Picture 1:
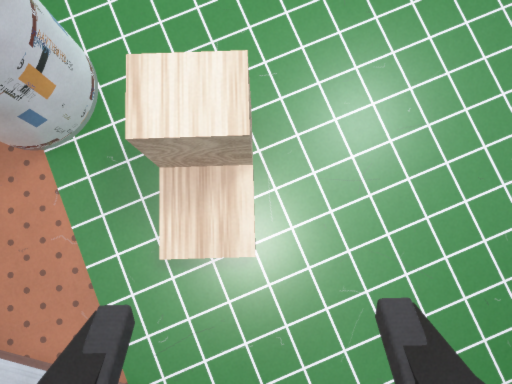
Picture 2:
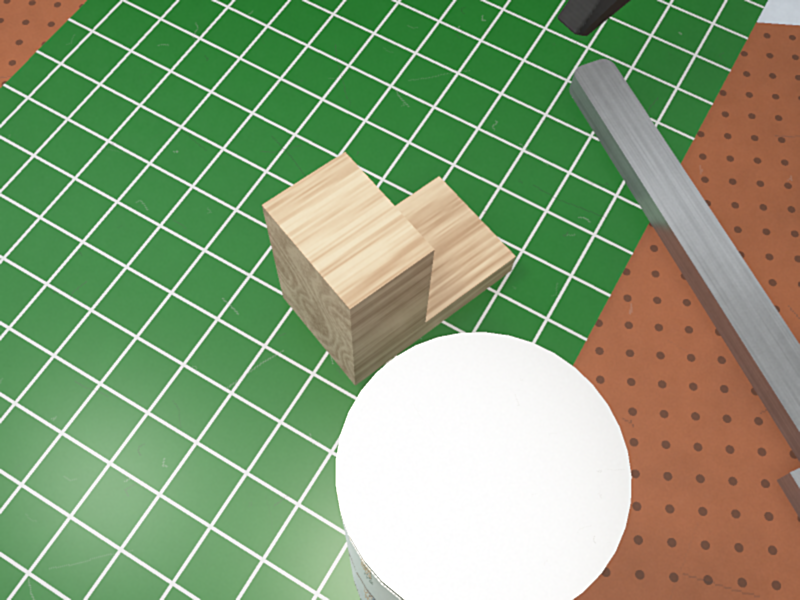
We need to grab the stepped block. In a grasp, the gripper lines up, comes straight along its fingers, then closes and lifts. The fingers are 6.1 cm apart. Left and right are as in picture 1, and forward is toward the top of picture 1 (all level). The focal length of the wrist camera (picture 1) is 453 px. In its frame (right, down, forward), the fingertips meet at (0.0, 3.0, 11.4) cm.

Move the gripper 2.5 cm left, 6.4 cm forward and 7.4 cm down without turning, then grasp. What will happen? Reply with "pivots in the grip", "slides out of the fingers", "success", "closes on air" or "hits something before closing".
success

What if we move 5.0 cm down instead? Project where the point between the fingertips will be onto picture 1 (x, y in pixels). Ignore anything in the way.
(256, 293)

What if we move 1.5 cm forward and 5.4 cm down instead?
(256, 252)

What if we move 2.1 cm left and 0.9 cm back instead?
(171, 349)

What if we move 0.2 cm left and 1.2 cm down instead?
(247, 305)

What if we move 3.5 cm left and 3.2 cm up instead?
(60, 332)

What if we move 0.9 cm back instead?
(254, 348)

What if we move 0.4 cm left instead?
(239, 312)

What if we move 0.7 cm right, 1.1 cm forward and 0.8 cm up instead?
(281, 265)
